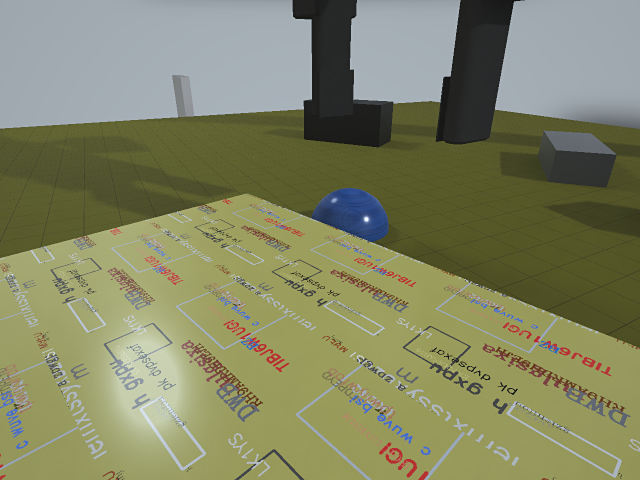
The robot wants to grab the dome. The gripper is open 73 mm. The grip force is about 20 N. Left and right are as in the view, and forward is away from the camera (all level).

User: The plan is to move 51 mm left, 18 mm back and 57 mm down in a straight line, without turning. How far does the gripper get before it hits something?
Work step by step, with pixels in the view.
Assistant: Path of the gripper's tip: (386, 125) to (274, 257)
Height above the table: 57 mm to 0 mm
After 47 mm, a finger hits the book at (359, 237).
Answer: About 47 mm
